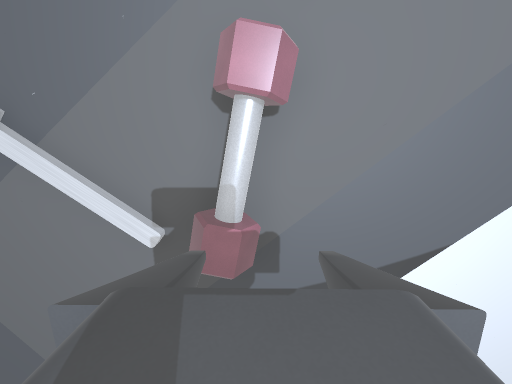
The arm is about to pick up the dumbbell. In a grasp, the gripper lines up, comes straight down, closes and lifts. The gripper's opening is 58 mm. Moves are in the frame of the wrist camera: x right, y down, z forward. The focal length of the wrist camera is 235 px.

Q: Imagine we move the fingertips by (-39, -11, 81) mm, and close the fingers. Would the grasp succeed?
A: No.

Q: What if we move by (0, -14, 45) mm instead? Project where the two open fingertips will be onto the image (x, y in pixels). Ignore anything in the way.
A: (219, 217) and (301, 218)
